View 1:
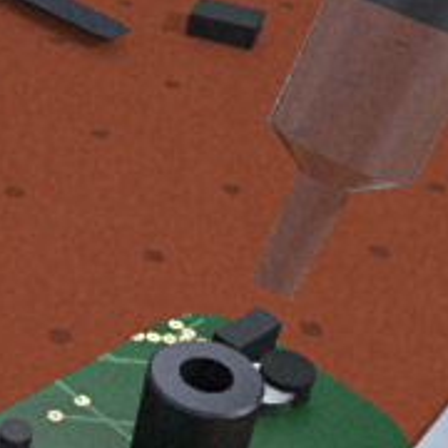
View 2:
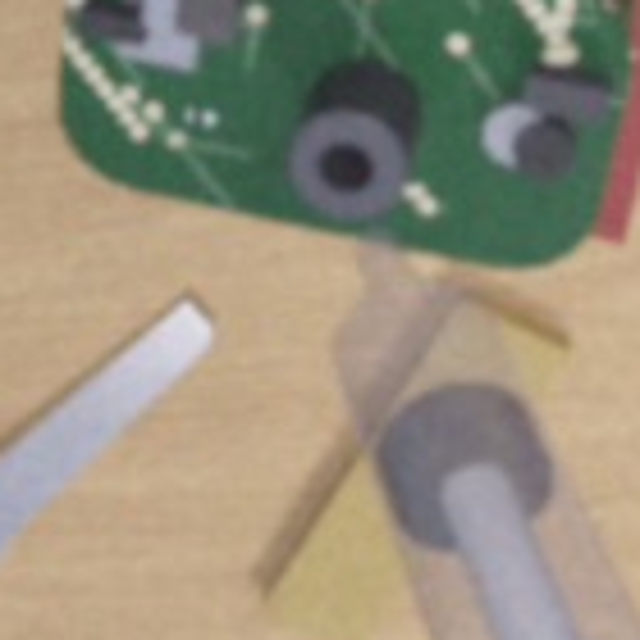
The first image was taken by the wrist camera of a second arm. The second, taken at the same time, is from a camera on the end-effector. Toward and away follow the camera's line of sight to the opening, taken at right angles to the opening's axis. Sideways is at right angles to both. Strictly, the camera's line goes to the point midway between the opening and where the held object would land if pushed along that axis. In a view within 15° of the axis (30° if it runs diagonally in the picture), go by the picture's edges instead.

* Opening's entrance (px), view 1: (206, 374)
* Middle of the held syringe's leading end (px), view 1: (271, 287)
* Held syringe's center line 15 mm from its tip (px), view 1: (341, 147)
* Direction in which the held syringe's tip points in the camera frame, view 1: [-0.35, 0.87, 0.34]
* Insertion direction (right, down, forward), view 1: [-0.08, 0.81, 0.59]
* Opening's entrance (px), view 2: (345, 168)
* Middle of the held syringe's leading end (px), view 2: (375, 247)
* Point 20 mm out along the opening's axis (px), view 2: (306, 277)
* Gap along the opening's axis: 10.1 mm
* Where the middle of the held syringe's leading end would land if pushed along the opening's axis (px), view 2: (391, 193)
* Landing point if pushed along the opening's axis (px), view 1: (250, 365)
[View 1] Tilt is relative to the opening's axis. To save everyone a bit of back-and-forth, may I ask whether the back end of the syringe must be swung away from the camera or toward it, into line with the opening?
Toward
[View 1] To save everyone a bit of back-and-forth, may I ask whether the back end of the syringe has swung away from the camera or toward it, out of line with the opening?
Away
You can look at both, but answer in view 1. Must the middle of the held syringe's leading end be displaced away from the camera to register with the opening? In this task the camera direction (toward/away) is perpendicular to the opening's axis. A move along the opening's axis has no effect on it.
No
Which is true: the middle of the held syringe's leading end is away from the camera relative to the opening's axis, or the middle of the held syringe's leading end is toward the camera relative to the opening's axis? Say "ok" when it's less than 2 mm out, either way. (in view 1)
Away
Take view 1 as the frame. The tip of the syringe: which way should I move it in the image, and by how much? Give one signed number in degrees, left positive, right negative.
-11°
